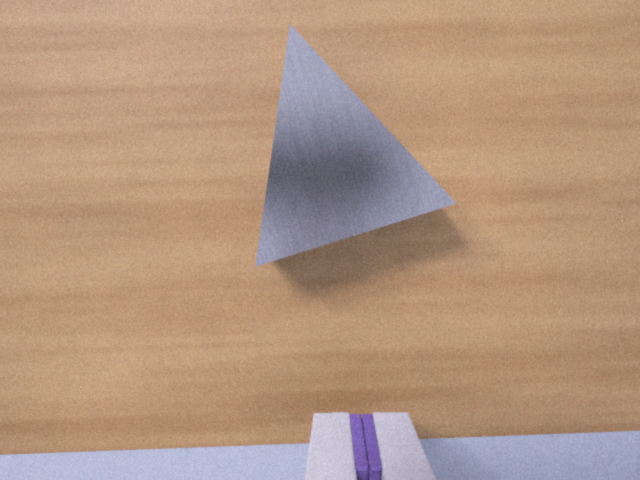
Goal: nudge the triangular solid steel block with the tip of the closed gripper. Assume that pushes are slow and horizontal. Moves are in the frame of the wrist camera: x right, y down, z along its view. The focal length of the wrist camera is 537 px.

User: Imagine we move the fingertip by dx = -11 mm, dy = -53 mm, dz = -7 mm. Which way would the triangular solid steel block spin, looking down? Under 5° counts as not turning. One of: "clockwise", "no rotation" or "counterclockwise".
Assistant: clockwise

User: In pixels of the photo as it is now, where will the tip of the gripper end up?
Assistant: [310, 194]
